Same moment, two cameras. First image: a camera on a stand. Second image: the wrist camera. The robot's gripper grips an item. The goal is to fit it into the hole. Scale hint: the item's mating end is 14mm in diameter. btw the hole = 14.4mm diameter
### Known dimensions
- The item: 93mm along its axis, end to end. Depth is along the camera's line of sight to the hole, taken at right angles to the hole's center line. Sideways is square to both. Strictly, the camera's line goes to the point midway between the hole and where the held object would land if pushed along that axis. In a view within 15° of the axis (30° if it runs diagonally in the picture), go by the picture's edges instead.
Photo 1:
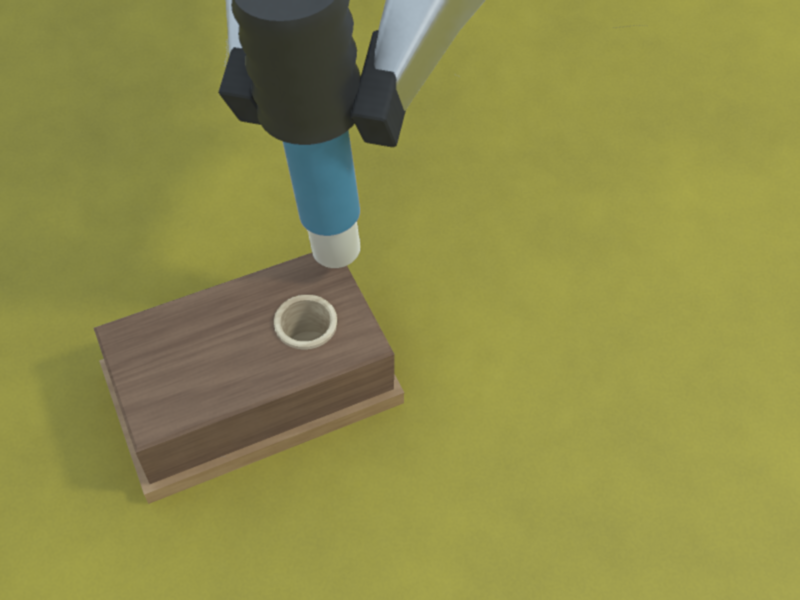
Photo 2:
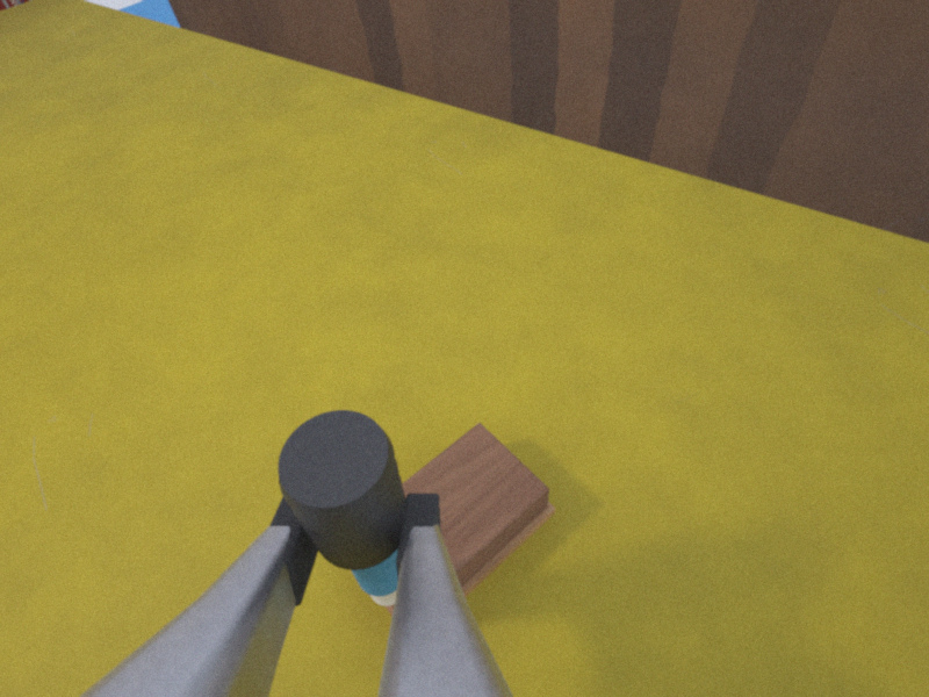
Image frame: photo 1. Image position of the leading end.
(336, 249)
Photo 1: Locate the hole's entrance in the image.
(305, 319)
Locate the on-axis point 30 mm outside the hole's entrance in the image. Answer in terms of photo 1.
(297, 254)
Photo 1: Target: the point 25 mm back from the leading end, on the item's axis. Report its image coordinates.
(326, 192)
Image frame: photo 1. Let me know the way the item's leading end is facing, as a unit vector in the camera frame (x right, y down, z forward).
[0.06, 0.57, 0.82]
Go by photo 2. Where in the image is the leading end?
(388, 585)
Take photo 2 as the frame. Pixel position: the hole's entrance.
(405, 534)
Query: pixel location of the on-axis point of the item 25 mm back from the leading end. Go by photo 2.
(378, 561)
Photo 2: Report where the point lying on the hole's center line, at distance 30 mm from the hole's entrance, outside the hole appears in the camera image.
(390, 504)
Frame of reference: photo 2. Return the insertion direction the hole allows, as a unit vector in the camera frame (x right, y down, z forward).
[0.09, 0.63, 0.77]
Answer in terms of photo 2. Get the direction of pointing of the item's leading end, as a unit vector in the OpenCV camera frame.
[0.02, 0.65, 0.76]
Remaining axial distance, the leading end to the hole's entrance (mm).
8.1 mm
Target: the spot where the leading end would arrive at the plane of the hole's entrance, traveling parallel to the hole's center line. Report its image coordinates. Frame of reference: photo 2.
(393, 591)
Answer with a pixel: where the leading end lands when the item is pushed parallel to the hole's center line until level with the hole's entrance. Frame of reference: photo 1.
(337, 266)
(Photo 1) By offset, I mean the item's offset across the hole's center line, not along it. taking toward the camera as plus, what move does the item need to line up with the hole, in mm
+17.9 mm
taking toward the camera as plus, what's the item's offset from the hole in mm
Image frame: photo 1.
-17.9 mm
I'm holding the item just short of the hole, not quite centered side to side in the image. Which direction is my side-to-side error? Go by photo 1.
Rightward.
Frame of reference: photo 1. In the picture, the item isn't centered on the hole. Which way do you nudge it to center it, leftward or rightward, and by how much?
Leftward, 10.7 mm
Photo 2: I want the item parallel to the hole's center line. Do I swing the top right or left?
left
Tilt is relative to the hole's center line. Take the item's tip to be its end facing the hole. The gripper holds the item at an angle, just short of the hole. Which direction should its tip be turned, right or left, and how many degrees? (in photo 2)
Right, 4 degrees
